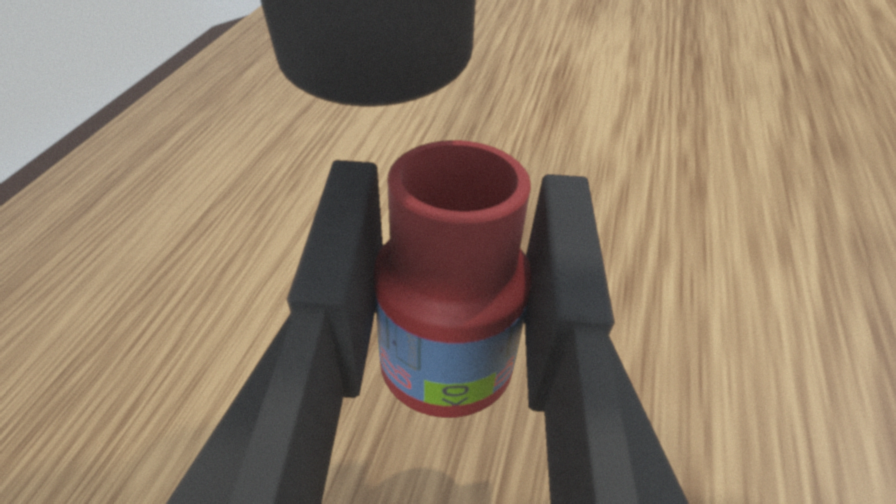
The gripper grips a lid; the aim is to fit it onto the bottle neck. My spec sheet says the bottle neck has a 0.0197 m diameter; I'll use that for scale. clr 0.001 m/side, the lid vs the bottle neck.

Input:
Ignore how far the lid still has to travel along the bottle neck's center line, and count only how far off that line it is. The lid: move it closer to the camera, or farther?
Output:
Closer

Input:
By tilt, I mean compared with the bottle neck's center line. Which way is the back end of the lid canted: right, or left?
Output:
It's canted left.

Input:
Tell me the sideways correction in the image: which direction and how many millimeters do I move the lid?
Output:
Right, 11.5 mm

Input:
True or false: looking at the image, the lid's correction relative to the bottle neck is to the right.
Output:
True

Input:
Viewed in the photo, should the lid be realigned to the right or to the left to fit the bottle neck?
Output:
Right

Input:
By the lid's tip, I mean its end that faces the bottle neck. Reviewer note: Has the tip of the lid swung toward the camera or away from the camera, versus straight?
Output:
The tip has swung 11.3° away from the camera.
